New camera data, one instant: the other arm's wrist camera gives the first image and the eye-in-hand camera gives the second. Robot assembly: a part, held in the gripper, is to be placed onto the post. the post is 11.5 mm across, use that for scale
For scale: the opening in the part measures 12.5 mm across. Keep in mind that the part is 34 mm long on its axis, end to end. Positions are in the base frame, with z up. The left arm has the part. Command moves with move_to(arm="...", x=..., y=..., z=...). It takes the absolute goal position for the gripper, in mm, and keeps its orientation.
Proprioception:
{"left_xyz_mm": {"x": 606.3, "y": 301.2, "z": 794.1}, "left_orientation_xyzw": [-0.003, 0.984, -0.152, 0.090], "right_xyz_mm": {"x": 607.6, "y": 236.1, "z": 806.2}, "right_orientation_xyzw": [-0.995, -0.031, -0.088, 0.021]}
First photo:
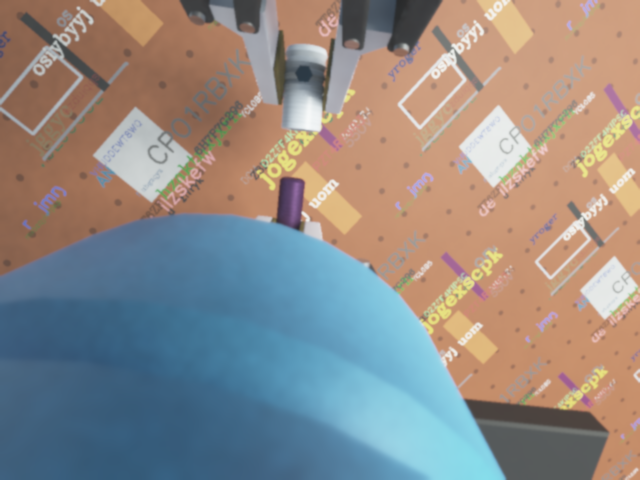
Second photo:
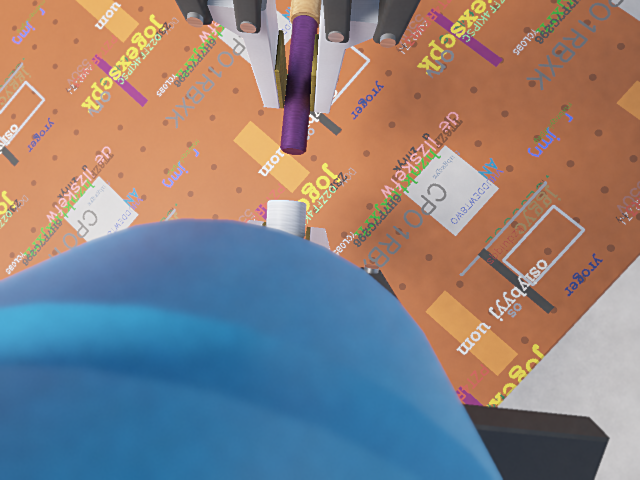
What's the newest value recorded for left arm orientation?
[-0.003, 0.984, -0.152, 0.090]
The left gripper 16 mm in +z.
move_to(arm="left", x=606.3, y=301.2, z=810.1)
